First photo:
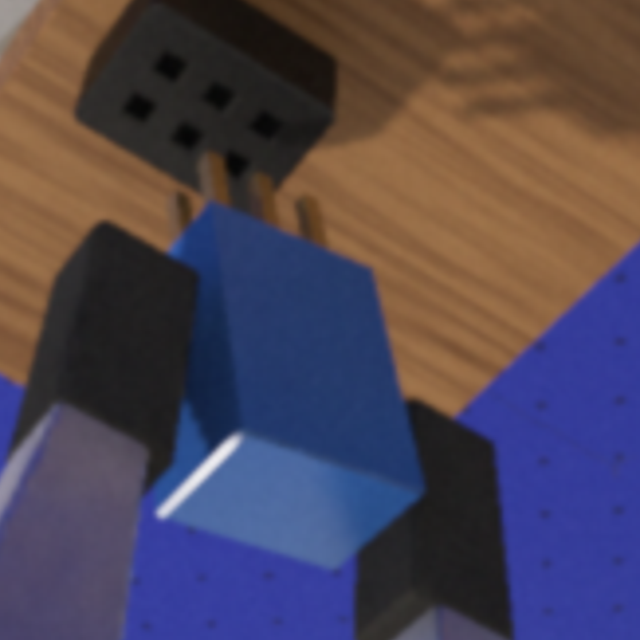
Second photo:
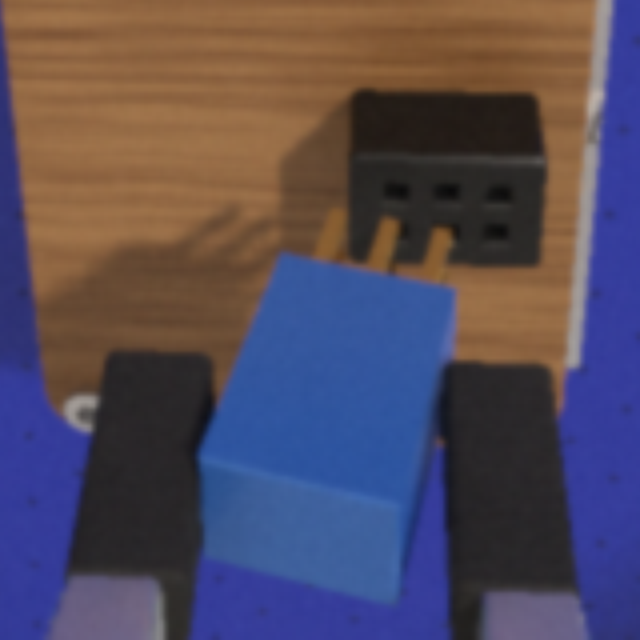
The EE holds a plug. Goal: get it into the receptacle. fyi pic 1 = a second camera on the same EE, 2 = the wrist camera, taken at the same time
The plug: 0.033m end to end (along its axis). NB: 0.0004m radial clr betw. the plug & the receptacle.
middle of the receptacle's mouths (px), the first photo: [203, 119]
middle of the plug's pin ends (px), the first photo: [242, 199]
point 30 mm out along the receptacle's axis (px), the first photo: [170, 328]
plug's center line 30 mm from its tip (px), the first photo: [286, 474]
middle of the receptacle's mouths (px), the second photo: [446, 215]
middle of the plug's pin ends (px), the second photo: [390, 246]
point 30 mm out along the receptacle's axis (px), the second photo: [460, 476]
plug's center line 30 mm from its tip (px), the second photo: [306, 503]
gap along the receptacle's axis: 6.0 mm
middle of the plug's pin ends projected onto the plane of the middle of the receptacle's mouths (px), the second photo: [389, 201]
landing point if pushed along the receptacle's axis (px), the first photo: [246, 163]
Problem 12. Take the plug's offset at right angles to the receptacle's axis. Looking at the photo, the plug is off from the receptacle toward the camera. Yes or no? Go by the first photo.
No
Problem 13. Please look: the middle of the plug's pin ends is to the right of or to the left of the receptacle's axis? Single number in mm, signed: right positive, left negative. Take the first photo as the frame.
4.4
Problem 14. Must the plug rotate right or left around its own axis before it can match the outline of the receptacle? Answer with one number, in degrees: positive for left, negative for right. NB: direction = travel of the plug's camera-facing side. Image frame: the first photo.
0
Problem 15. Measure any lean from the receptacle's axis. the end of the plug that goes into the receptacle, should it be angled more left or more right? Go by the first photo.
right
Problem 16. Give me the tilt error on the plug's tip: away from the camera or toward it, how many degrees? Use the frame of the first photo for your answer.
Toward the camera, 8°
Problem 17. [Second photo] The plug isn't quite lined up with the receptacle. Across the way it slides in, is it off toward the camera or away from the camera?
toward
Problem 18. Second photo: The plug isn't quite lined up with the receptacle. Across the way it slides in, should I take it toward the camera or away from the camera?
away
